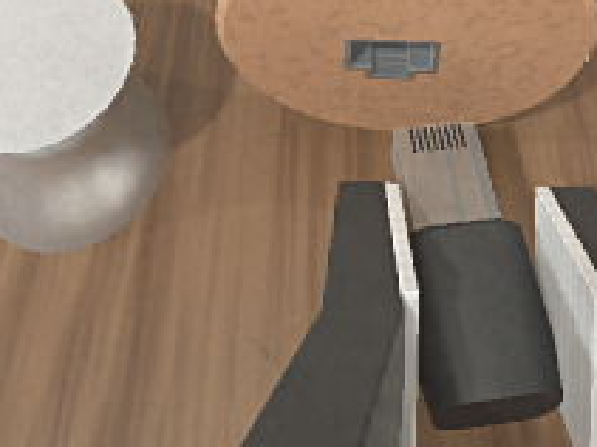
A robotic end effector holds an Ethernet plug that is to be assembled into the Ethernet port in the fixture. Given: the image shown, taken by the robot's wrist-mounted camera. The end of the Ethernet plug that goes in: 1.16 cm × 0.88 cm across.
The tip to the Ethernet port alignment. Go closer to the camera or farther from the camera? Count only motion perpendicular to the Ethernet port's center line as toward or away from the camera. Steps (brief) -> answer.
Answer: Tip at [431, 135], Ethernet port at [391, 56]
Gap along the axis ≈ 9.2 mm
Pushed straight in, it lands at [429, 77]
Its miss has a component of 21.8 px farther from the camera
Scale that way ≈ 3.5 px/mm
Offset = 21.8 / 3.5 = 6.2 mm
So: Closer
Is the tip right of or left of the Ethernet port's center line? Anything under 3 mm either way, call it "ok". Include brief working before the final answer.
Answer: Tip at [431, 135], Ethernet port at [391, 56]
Gap along the axis ≈ 9.2 mm
Pushed straight in, it lands at [429, 77]
Its miss has a component of 36.9 px right
Scale that way ≈ 6.68 px/mm
Offset = 36.9 / 6.68 = 5.5 mm
So: Right
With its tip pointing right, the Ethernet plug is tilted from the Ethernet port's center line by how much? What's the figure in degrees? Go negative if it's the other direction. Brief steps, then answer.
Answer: Tip at [431, 135]
30 mm back along its center line: [487, 368]
If it were straight, that would be at [442, 373]
The difference has a component of 45.3 px right
At about 8.46 px/mm, that's 45.3 / 8.46 = 5.4 mm
Its tail end leans asin(5.4 / 30) = 10° that way, so its tip points left
So: -10
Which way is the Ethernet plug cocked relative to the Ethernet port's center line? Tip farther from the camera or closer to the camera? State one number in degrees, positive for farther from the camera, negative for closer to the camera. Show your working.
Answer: If it were straight, the Ethernet plug would be seen about 64° from end-on
It's seen about 63° from end-on
Its tail end leans 64 - 63 = 1° closer to the camera, so its tip points farther from the camera
So: 1
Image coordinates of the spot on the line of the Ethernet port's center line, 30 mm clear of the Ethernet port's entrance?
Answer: [394, 271]
